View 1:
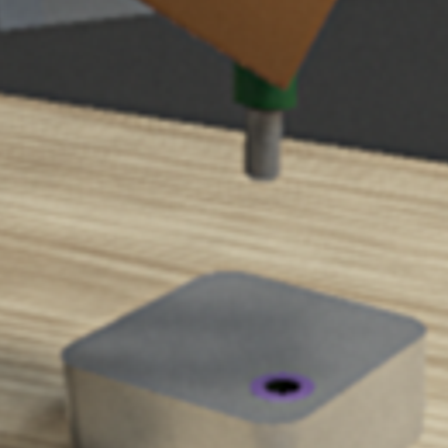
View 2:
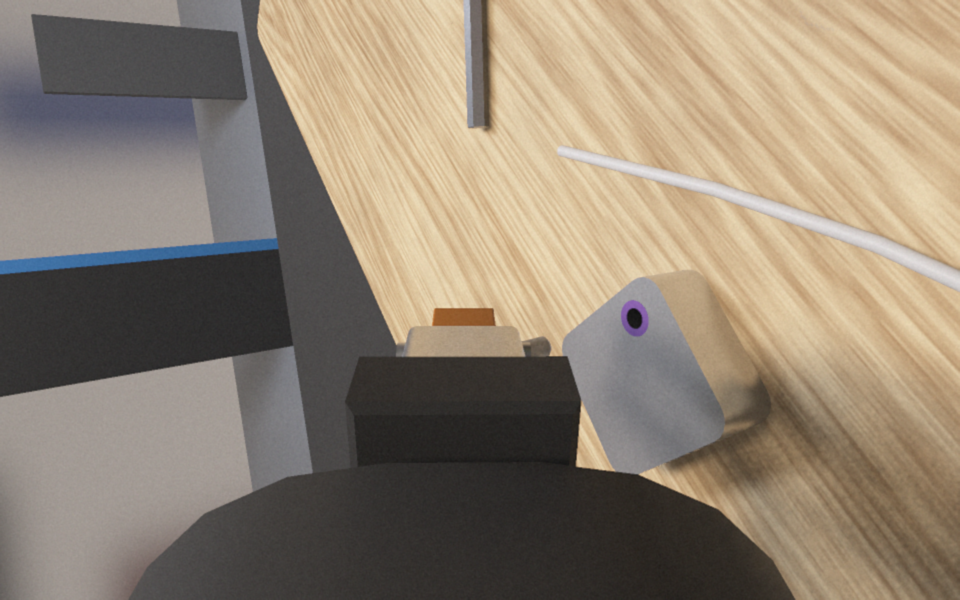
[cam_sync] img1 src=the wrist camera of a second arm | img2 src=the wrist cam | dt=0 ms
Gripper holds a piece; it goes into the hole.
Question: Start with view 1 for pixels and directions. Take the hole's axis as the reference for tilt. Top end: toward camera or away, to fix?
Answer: toward
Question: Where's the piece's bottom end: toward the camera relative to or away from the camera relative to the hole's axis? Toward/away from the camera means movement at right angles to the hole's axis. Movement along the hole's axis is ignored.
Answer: Away
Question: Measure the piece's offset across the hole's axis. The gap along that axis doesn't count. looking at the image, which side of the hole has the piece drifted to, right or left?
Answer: left
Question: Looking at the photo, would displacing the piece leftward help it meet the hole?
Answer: No
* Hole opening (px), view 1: [282, 386]
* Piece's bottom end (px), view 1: [261, 179]
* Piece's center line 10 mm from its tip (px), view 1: [263, 109]
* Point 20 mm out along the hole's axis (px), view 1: [278, 267]
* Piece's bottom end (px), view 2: [547, 346]
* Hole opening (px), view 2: [634, 318]
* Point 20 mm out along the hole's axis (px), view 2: [581, 329]
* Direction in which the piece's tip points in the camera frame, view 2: [0.88, -0.18, 0.45]
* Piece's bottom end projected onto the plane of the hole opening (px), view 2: [638, 325]
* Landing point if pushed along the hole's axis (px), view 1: [269, 383]
